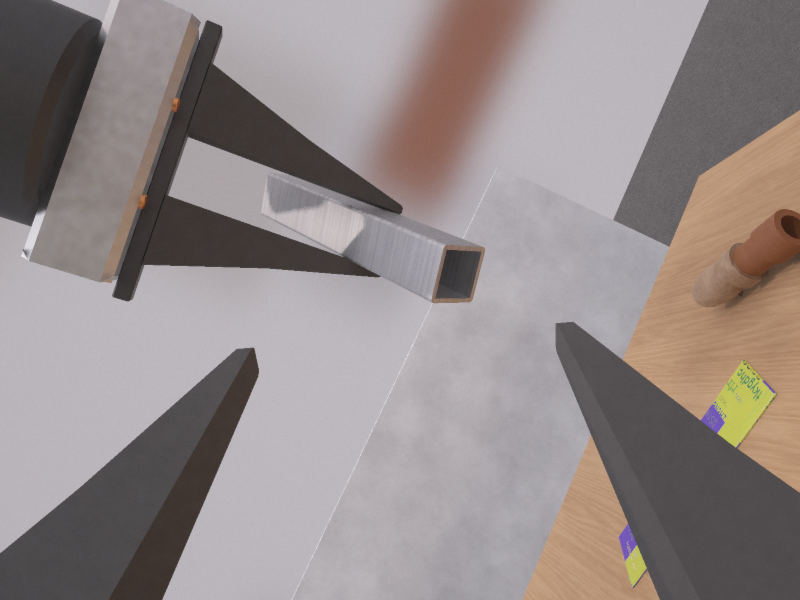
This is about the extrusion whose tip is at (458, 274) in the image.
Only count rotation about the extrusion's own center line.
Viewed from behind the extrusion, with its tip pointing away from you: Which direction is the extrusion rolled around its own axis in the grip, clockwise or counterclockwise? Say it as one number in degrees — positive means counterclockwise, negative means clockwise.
-16
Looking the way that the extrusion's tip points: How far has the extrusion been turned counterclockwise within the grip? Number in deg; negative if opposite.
-16
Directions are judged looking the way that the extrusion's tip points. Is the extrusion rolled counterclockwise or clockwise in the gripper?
clockwise
